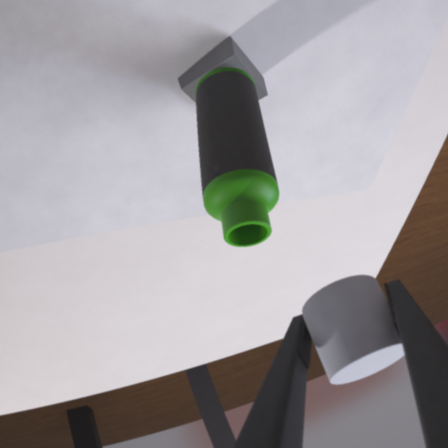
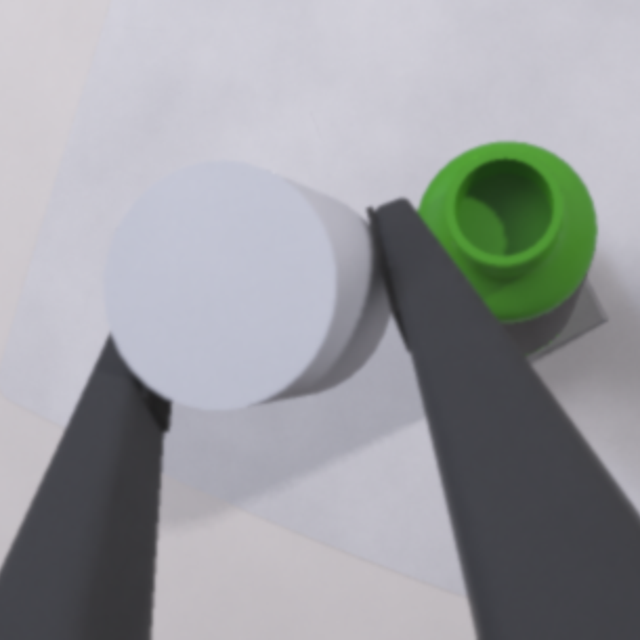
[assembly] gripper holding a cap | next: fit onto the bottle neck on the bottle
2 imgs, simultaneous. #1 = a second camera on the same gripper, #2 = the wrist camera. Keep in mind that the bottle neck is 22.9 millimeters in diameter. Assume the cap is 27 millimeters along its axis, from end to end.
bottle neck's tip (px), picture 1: (247, 235)
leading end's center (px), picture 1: (339, 298)
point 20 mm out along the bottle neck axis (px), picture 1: (255, 274)
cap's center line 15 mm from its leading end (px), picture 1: (356, 333)
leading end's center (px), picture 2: (291, 293)
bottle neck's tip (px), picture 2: (504, 206)
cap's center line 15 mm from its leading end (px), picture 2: (253, 289)
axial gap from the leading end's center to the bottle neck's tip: 0.047 m
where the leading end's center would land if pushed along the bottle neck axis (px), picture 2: (346, 330)
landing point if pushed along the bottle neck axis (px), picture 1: (309, 194)

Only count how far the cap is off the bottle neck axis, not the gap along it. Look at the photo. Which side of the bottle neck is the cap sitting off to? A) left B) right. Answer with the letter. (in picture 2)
A

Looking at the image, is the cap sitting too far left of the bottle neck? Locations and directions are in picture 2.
Yes

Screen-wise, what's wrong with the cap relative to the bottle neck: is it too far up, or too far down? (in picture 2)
It's too far down on the screen.

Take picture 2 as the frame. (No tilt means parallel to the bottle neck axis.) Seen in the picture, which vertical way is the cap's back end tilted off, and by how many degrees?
Down, 6°

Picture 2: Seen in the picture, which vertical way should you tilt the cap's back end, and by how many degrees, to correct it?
Up, 6°

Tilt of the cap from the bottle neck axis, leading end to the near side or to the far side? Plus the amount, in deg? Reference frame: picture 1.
6° to the far side
